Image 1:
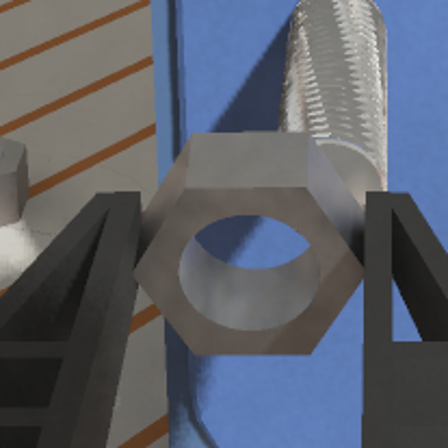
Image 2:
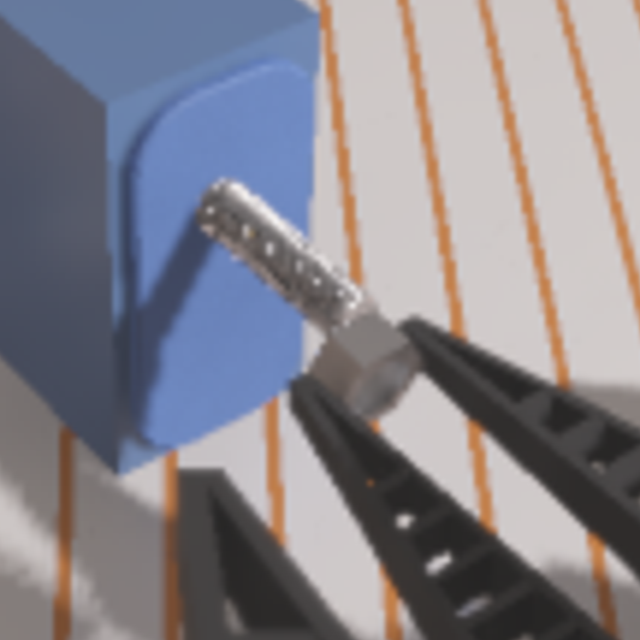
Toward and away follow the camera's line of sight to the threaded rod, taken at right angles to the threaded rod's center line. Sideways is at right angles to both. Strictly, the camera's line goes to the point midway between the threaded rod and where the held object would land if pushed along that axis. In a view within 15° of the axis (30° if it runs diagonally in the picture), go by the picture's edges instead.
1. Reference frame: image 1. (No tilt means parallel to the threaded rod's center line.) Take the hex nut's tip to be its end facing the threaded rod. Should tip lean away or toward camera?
away

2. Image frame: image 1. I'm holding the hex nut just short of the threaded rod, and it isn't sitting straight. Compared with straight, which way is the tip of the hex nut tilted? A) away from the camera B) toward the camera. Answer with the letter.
B

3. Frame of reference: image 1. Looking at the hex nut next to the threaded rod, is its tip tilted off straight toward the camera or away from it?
Its tip is tilted off toward the camera.

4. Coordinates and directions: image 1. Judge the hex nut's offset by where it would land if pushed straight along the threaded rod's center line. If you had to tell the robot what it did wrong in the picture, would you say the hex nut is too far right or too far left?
I'd say it's too far left.

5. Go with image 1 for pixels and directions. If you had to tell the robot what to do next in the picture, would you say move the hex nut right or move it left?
I'd say move it right.

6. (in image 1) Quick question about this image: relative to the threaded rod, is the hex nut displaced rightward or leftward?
It's displaced leftward.
